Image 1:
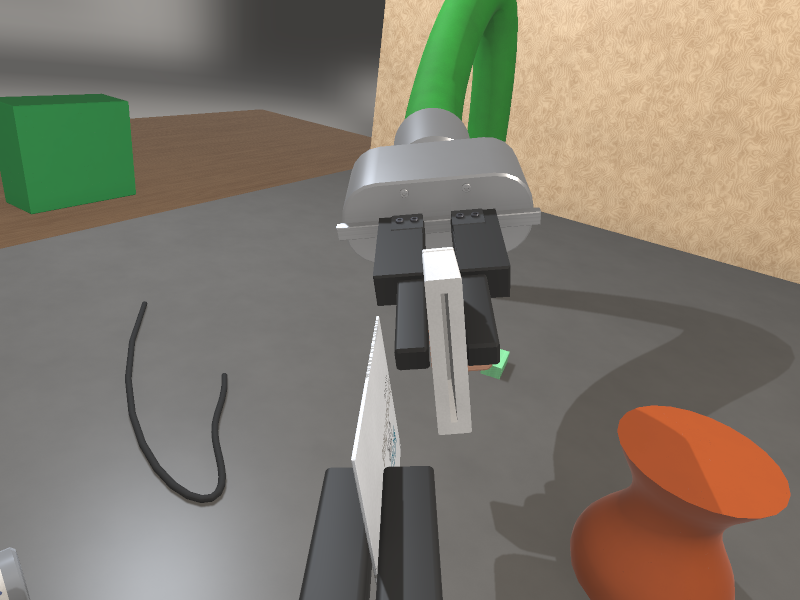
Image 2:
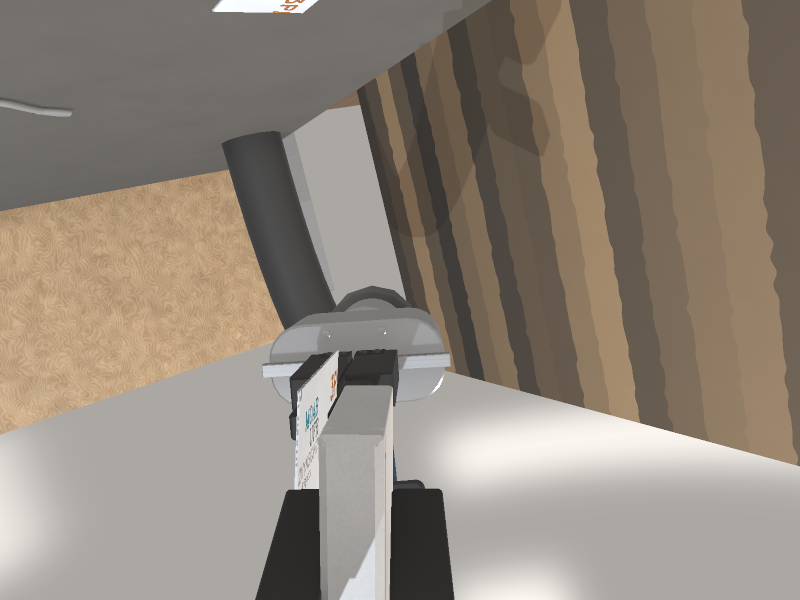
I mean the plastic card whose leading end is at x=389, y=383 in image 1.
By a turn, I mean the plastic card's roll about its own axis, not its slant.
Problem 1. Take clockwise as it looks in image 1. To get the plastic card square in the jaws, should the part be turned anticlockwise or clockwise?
clockwise

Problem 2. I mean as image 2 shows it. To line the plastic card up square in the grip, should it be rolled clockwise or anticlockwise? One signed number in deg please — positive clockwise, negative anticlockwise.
-6

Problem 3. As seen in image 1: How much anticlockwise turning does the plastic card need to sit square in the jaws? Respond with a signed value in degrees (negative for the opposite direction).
-6

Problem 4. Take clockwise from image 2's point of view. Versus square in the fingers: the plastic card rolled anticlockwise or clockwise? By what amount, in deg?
6 degrees clockwise
